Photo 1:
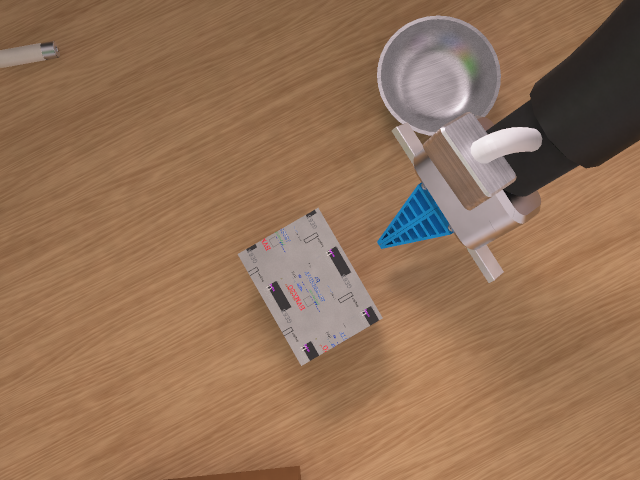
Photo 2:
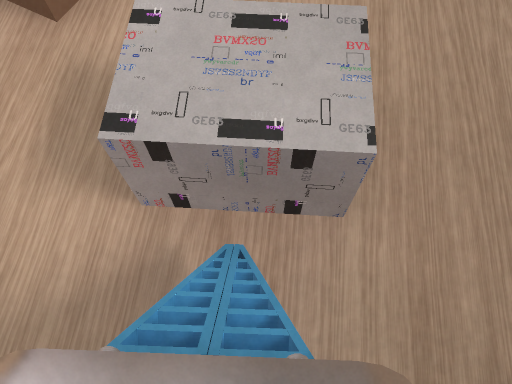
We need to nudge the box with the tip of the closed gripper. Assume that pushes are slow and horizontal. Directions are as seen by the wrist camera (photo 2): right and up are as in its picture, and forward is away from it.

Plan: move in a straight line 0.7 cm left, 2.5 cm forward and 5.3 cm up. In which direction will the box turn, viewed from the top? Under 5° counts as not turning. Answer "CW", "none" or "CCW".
CW

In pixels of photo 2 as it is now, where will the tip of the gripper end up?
[220, 124]

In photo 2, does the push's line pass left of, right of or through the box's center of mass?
Left of it
